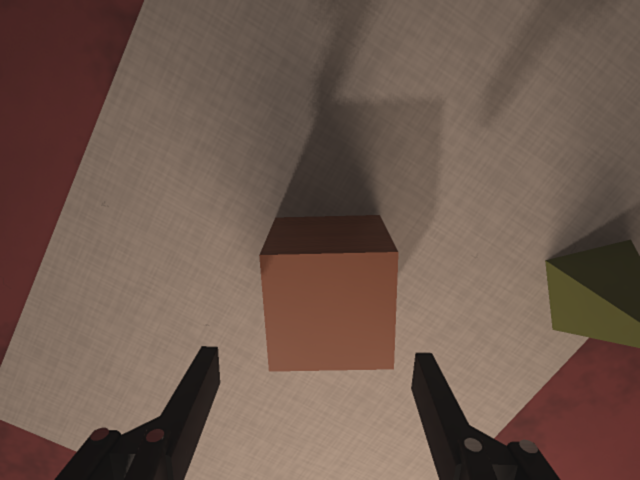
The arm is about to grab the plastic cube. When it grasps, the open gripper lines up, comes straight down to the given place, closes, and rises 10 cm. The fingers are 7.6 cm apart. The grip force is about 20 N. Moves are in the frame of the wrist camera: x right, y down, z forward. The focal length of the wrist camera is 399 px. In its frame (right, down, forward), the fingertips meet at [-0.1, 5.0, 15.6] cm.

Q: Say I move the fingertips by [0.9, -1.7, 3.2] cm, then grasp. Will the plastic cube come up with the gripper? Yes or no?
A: Yes

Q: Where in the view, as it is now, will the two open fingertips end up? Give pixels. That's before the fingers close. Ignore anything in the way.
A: [254, 309] and [415, 313]

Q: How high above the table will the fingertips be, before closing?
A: 5.8 cm

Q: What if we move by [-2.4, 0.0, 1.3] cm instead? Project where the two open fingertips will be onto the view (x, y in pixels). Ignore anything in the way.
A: [169, 355] and [348, 360]

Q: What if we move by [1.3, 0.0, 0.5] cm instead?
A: [255, 361] and [443, 367]
